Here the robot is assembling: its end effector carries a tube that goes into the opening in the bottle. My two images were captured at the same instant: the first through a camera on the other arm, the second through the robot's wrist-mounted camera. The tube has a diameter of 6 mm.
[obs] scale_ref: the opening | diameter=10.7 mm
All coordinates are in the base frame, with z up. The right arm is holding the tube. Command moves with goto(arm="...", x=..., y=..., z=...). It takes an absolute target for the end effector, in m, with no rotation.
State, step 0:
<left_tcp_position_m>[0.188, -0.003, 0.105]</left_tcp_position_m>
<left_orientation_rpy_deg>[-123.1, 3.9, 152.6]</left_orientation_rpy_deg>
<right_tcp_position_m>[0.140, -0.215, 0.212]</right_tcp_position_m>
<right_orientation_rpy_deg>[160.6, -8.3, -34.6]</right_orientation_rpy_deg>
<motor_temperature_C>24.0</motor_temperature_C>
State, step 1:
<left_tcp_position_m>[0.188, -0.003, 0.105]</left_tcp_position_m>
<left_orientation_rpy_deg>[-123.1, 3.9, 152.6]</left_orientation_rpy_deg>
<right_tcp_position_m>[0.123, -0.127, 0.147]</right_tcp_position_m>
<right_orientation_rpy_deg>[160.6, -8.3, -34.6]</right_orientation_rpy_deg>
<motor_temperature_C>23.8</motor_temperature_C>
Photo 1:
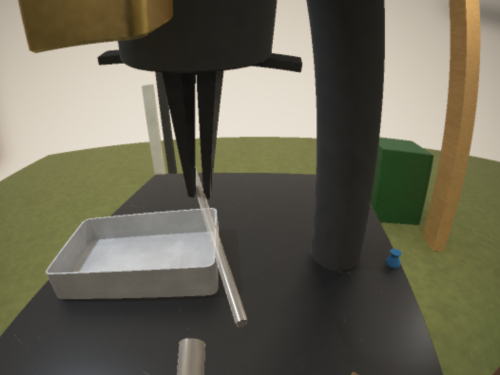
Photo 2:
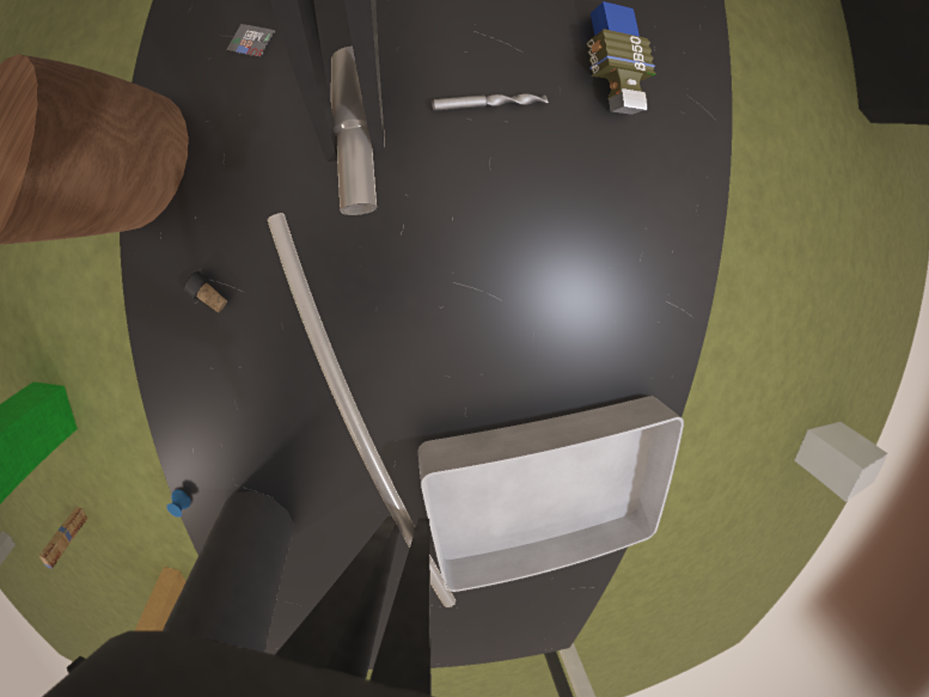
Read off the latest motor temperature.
23.8 C
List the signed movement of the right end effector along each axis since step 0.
[-0.017, 0.088, -0.065]
